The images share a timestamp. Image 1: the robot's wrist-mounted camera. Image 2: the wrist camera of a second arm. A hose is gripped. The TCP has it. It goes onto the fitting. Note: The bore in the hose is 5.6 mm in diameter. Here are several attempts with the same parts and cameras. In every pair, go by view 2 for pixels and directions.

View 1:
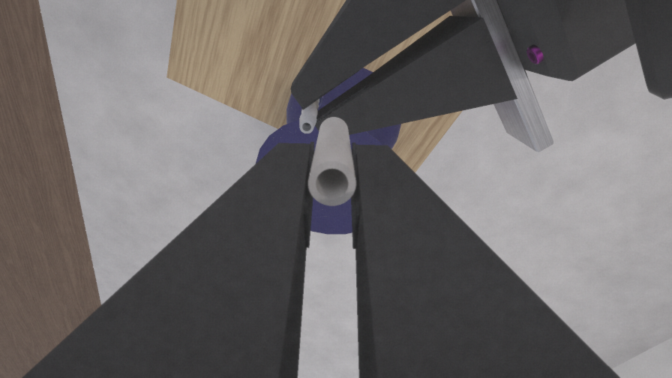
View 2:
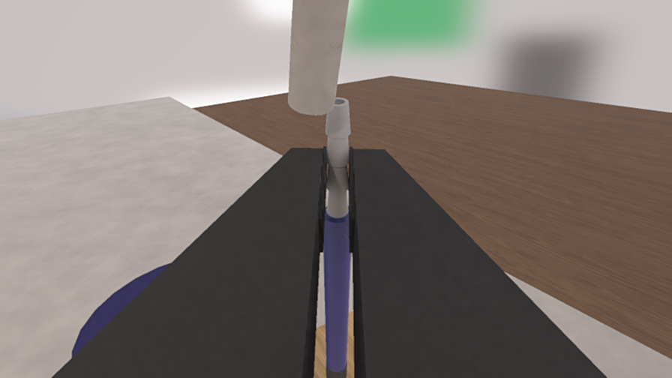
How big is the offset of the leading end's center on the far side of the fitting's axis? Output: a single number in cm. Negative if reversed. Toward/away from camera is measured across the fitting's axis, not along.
-0.61

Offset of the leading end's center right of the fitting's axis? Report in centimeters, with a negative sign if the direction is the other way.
-0.50
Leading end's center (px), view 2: (311, 104)
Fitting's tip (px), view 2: (338, 101)
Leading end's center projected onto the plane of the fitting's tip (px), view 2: (311, 115)
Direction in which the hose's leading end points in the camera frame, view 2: [-0.13, 0.73, 0.67]

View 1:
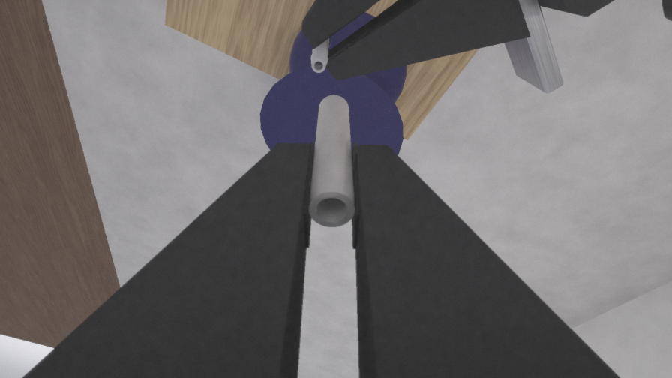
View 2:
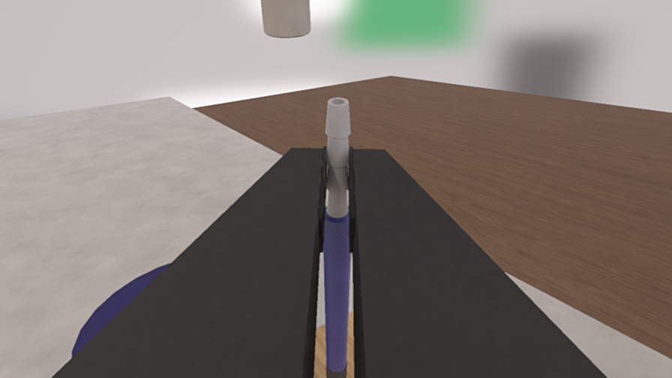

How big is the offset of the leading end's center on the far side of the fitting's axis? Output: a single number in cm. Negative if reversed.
0.12

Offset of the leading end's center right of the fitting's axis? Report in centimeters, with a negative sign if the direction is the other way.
-0.89
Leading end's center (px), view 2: (287, 32)
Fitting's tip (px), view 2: (338, 101)
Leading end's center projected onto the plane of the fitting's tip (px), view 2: (292, 100)
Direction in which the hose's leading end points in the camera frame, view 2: [0.00, 0.80, 0.60]

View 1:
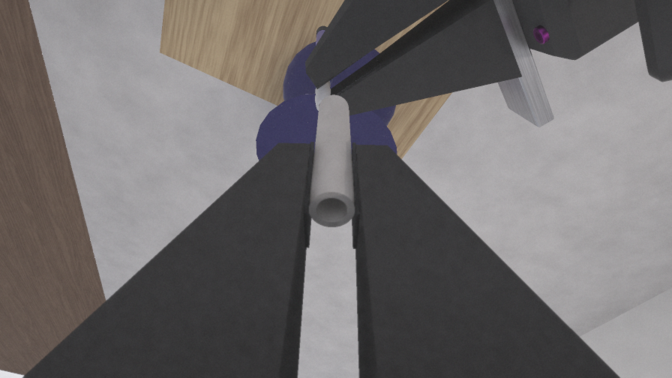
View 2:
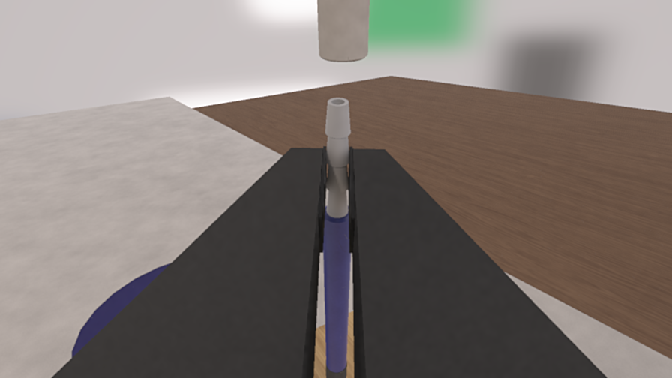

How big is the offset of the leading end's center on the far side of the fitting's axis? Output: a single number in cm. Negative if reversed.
-0.43

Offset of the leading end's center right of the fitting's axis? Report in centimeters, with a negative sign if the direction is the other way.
0.09
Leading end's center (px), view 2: (343, 56)
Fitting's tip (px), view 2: (338, 101)
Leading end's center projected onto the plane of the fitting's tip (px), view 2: (342, 111)
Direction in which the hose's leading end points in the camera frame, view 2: [0.02, 0.83, 0.56]

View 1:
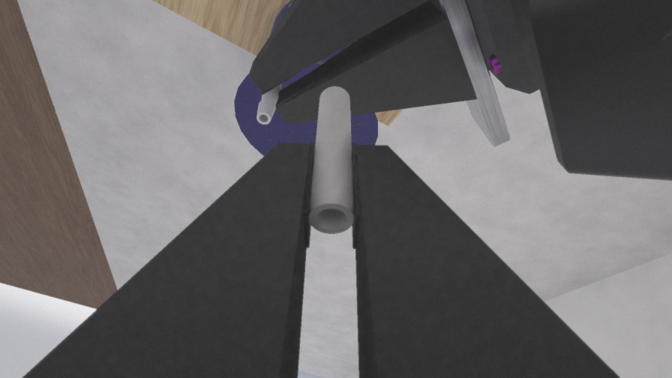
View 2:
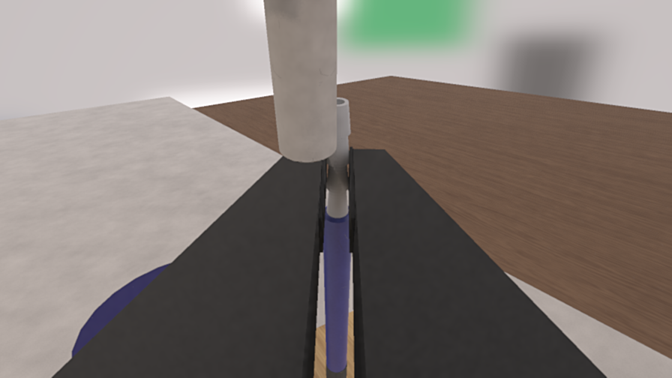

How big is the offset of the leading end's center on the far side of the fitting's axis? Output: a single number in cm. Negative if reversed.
-2.12

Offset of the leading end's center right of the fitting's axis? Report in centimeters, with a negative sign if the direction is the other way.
-0.51
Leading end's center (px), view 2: (308, 148)
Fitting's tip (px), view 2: (338, 101)
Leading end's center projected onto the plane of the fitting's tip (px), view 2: (308, 161)
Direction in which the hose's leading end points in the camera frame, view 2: [0.00, 0.80, 0.60]

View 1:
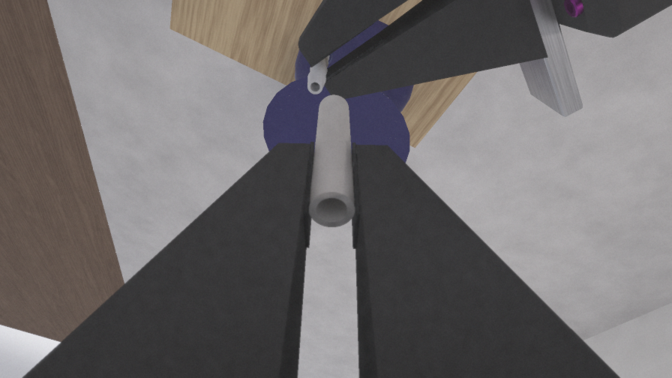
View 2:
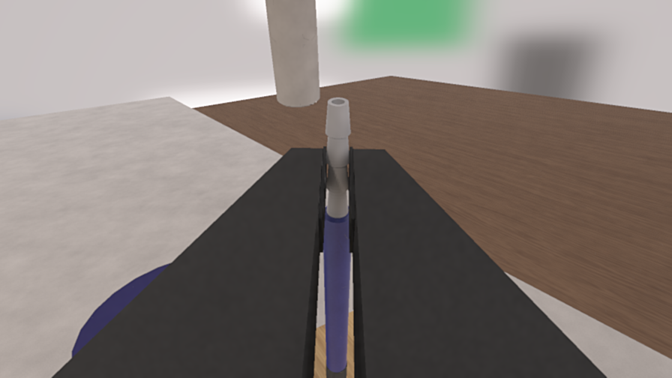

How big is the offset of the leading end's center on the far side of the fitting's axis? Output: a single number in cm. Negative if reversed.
-0.05

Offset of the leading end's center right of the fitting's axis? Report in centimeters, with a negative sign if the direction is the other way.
-0.76
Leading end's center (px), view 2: (298, 98)
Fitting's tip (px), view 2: (338, 101)
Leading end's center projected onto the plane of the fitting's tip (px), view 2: (298, 103)
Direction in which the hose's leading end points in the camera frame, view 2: [0.01, 0.78, 0.62]

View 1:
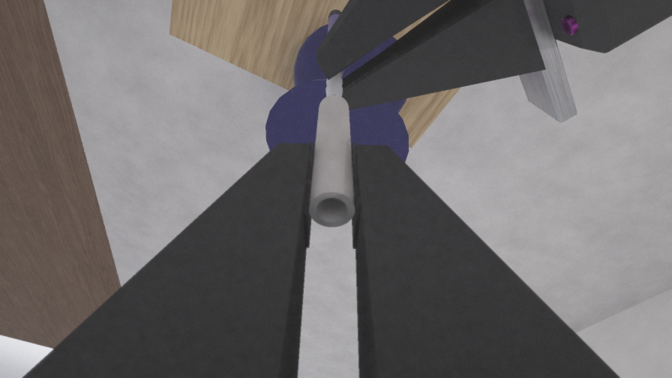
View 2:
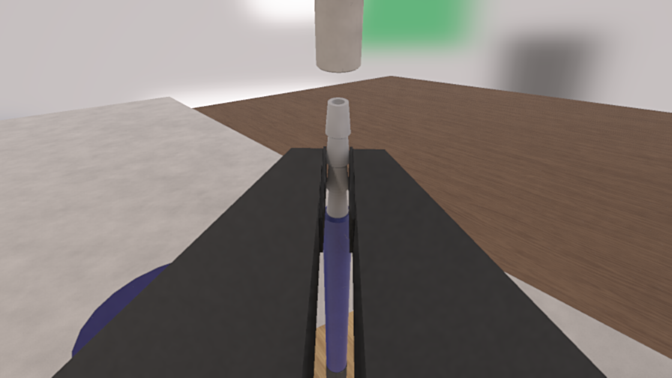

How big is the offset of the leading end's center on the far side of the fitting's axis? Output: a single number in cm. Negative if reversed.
0.00

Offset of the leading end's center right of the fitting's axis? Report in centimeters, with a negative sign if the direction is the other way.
0.00
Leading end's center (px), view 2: (338, 65)
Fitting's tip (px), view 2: (338, 101)
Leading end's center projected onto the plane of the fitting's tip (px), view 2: (338, 101)
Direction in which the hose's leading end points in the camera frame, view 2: [0.00, 0.80, 0.60]
